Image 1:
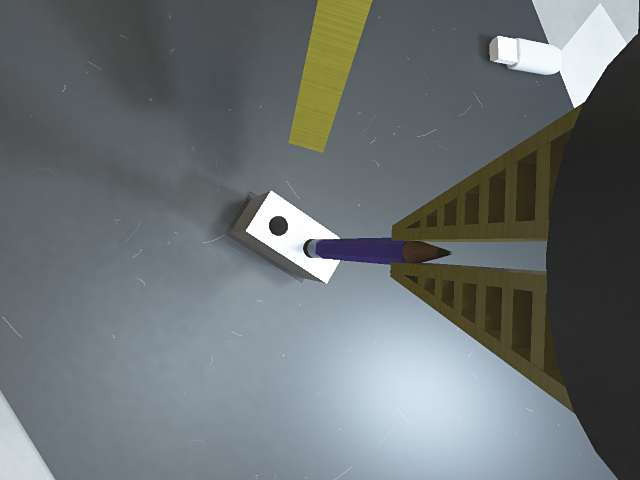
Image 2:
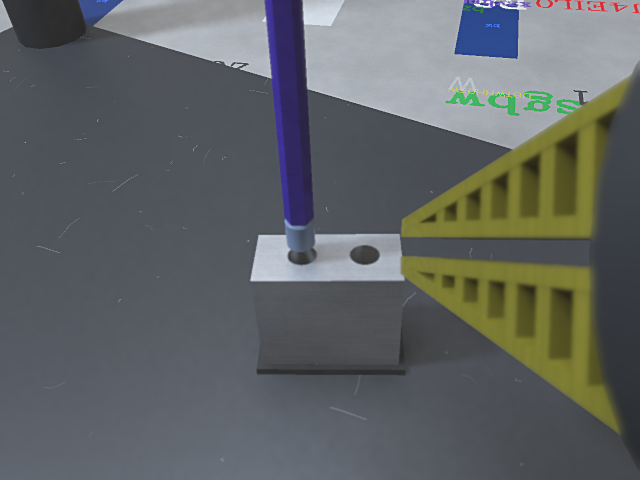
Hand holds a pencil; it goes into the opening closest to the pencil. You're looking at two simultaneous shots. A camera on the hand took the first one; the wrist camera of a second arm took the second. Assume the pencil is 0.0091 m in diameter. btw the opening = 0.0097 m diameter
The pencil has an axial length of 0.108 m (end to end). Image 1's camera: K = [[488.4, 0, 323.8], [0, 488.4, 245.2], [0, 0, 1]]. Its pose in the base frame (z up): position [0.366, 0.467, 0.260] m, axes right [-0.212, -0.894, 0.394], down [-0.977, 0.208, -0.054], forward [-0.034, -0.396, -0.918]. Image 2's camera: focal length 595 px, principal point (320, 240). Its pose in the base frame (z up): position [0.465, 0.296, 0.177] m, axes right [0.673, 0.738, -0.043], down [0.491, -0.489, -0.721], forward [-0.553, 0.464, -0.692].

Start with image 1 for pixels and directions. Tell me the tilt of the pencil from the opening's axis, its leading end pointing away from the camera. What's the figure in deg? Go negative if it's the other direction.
0
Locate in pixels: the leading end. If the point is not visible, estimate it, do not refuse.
(315, 248)
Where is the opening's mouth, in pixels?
(312, 248)
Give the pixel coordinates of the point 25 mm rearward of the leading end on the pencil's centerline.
(335, 249)
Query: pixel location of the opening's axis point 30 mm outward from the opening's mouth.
(336, 249)
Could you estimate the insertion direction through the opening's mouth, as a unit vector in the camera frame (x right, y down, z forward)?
[-0.36, -0.01, 0.93]
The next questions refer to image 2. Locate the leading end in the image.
(301, 244)
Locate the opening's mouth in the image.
(302, 255)
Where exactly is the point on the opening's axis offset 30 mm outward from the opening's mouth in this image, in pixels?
(296, 177)
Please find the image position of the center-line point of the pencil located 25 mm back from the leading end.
(296, 179)
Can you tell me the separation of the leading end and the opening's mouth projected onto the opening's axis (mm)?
4.4
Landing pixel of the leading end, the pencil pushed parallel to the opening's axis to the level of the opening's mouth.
(302, 255)
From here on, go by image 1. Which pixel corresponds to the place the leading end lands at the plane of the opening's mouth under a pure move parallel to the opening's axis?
(312, 248)
